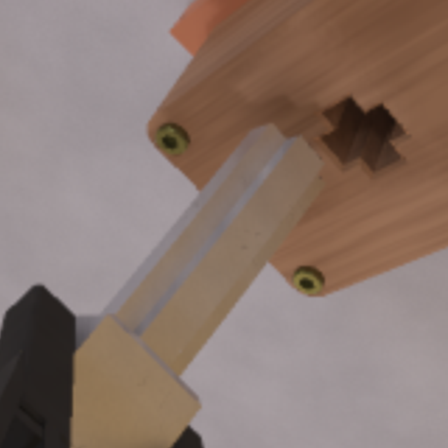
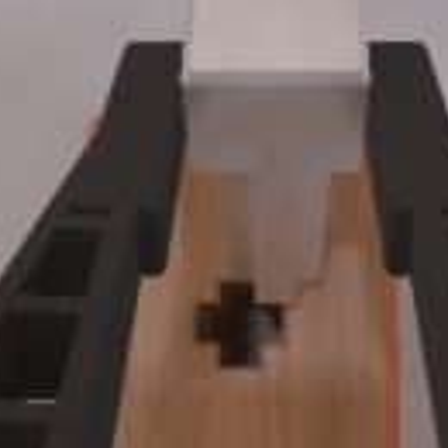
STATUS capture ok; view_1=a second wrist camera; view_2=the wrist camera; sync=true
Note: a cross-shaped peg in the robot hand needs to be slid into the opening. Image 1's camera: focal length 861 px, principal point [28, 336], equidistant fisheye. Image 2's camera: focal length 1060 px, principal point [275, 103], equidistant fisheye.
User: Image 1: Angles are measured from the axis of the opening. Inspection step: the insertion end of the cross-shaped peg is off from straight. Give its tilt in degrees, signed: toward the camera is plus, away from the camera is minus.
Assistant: 16°

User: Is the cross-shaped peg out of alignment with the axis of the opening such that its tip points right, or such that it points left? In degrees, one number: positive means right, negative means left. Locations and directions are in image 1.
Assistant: 11

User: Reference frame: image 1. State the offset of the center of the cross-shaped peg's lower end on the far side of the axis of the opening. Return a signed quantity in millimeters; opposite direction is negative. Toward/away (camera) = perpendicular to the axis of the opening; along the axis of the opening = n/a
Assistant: 4.7
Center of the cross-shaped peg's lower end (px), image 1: [289, 155]
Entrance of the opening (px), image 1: [361, 138]
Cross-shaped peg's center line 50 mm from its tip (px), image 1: [108, 384]
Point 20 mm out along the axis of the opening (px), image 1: [332, 212]
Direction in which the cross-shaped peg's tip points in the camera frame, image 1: [0.64, -0.75, 0.19]
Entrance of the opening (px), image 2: [238, 322]
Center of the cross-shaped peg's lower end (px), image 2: [275, 263]
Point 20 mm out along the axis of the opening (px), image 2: [230, 315]
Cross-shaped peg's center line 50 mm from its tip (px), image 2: [275, 80]
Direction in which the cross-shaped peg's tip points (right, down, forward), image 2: [0.00, 0.57, 0.82]
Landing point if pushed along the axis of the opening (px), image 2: [276, 268]
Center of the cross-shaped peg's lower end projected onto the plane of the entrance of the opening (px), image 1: [300, 133]

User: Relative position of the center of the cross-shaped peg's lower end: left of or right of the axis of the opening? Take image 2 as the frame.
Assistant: Right
